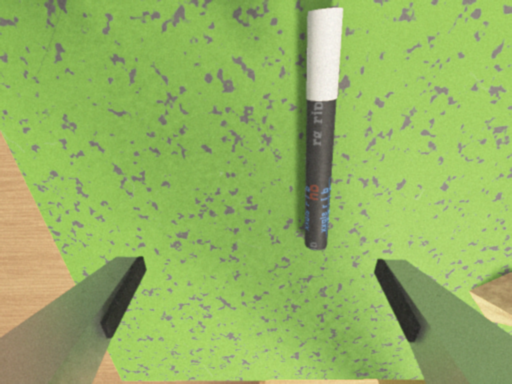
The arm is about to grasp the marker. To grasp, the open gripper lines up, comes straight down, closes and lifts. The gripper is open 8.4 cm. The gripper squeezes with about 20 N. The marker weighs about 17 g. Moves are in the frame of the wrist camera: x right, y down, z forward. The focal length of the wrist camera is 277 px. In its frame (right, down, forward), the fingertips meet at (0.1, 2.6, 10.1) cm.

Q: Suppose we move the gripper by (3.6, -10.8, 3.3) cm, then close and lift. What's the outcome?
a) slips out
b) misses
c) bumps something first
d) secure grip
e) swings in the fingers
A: d

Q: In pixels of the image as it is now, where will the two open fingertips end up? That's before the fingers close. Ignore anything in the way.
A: (245, 22) and (419, 22)

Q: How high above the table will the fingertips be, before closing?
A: 0.8 cm

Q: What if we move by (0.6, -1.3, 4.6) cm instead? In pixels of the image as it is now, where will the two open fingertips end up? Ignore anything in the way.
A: (192, 215) and (349, 216)

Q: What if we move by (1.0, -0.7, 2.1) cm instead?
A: (186, 235) and (376, 237)

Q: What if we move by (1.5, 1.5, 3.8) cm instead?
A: (205, 271) and (371, 273)

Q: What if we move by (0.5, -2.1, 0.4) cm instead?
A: (162, 205) and (383, 207)
